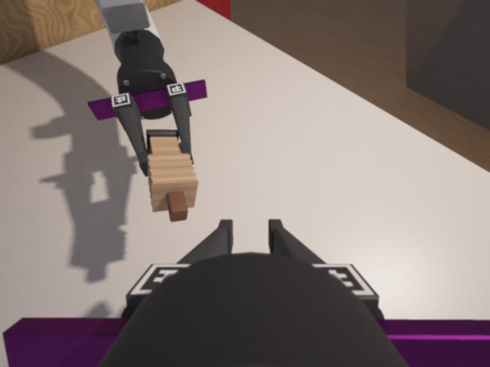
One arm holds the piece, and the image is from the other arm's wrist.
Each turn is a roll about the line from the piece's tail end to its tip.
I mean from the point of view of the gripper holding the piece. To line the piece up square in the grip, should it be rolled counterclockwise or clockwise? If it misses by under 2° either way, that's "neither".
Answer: clockwise
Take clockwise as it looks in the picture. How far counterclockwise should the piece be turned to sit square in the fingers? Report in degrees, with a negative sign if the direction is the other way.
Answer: 17
